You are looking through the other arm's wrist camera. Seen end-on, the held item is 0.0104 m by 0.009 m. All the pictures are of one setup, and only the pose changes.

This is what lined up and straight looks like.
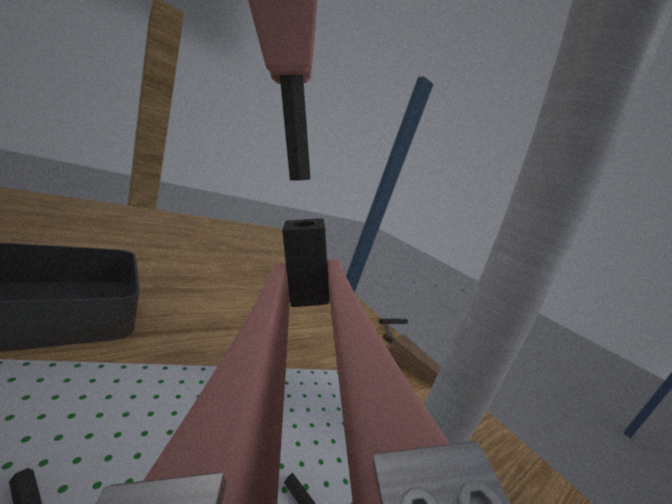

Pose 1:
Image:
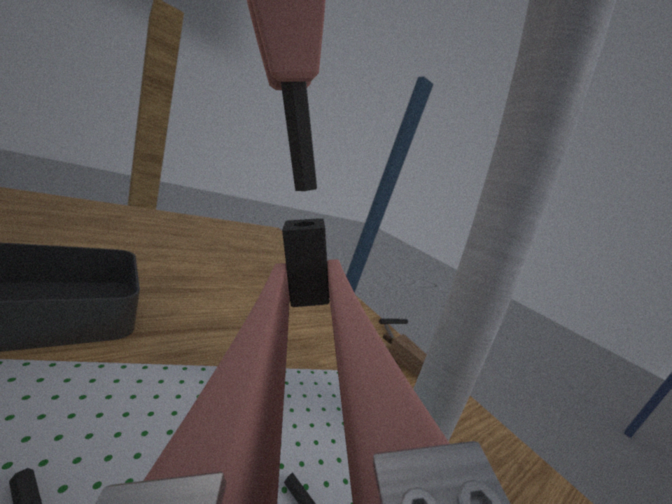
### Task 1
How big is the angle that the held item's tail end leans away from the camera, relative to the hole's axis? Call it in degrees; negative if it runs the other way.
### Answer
-2
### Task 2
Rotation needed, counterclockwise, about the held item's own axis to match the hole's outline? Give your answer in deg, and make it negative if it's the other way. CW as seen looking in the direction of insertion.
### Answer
5
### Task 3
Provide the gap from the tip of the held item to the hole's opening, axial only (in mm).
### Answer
16.3 mm
